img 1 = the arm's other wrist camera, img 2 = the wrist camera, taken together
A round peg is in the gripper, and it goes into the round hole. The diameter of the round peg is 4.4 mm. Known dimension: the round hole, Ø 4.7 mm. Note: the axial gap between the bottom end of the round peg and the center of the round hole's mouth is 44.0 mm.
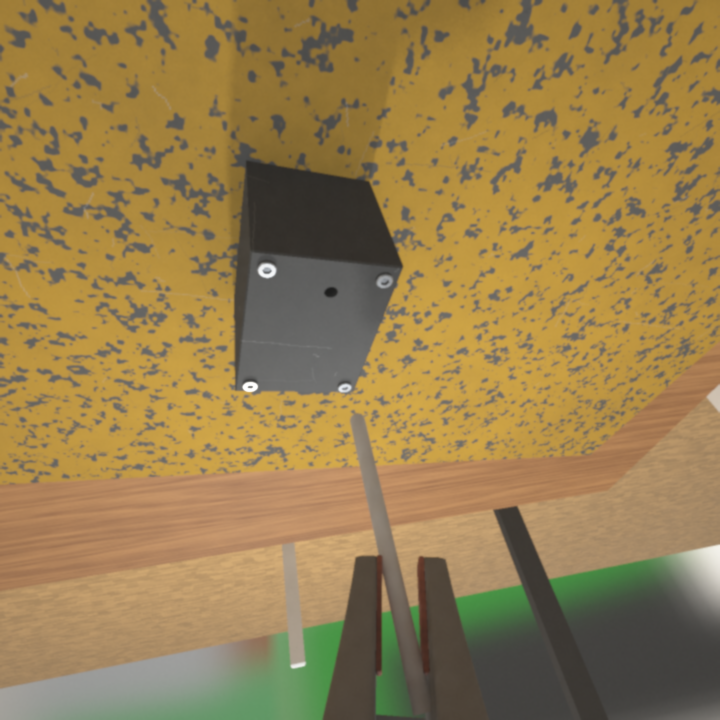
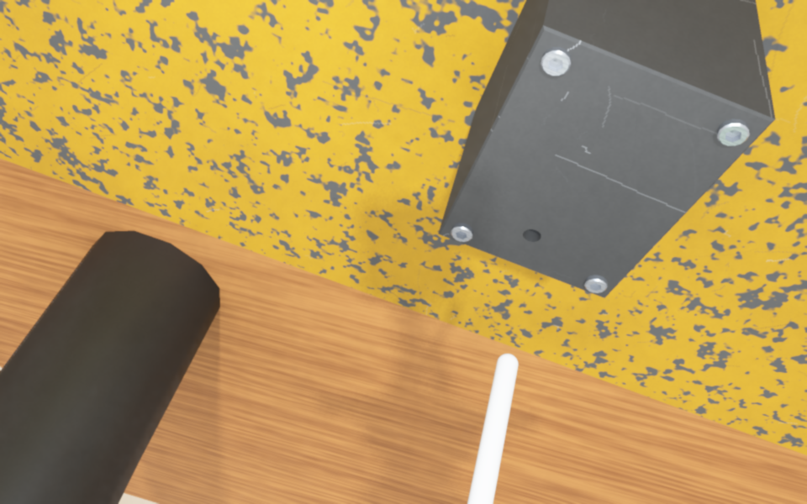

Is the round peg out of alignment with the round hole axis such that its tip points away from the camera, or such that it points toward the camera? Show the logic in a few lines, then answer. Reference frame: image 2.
If it were straight, the round peg would be seen about 57° from end-on
It's seen about 55° from end-on
Its rear end leans 57 - 55 = 2° toward the camera, so its tip points away from the camera
Final answer: Away

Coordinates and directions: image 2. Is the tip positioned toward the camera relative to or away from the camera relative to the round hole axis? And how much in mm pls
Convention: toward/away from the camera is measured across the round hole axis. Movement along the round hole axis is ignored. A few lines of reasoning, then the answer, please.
Image 2: tip at (509, 355), round hole at (531, 235)
Image 1: tip at (356, 414), round hole at (331, 292)
Let g be the gap along the axis, d the offset away from image 2's camera, and s the offset to the right in image 2
s ≈ -0.3 mm
In image 2 it looks 25.6 mm out along the axis: 0.73 g + 0.68 d = 25.6
In image 1 it looks 36.3 mm out along the axis: 0.66 g - 0.75 d - 0.06 s = 36.3
Solving: g = 44.0 mm, d = -9.6 mm
Final answer: Toward, 9.6 mm
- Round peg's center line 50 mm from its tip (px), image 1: (398, 600)
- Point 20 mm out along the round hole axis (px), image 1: (340, 334)
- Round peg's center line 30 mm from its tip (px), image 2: (482, 490)
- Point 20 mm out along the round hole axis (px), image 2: (521, 295)
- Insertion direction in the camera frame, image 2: [0.25, -0.74, 0.63]
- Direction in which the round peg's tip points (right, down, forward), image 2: [0.26, -0.70, 0.66]
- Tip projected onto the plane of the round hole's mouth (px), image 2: (535, 209)
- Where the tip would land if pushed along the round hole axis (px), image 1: (334, 312)
